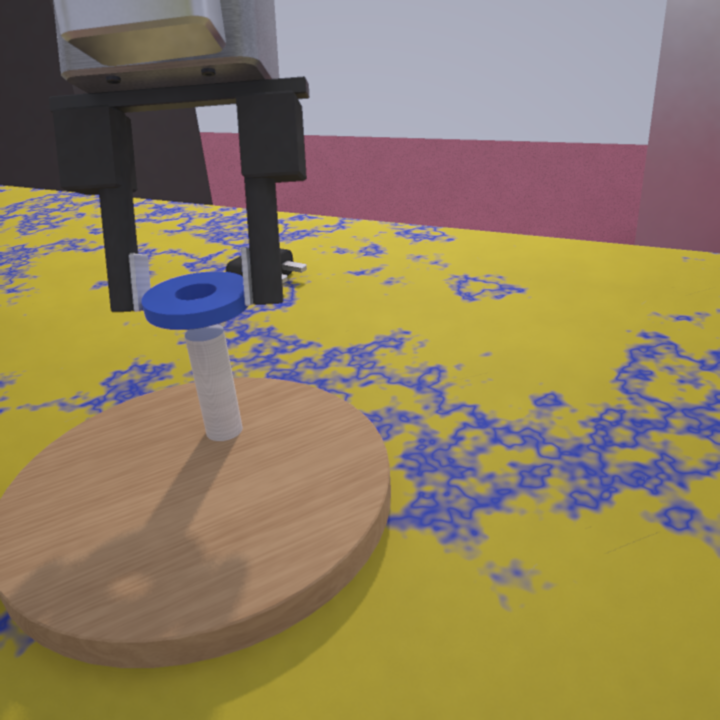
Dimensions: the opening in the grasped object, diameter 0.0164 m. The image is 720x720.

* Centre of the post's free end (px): (204, 332)
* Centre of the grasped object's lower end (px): (198, 306)
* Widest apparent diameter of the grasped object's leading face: 107 px
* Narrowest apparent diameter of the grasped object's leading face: 41 px
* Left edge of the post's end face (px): (184, 336)
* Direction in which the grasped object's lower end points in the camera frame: [0.08, 0.87, 0.49]
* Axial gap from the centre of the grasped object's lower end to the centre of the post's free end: 11.5 mm
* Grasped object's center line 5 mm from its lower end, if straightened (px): (196, 295)
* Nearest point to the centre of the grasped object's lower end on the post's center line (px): (198, 306)
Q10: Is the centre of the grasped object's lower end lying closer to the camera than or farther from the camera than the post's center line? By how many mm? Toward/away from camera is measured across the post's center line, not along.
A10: 0.0 mm
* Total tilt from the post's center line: 0.3 degrees
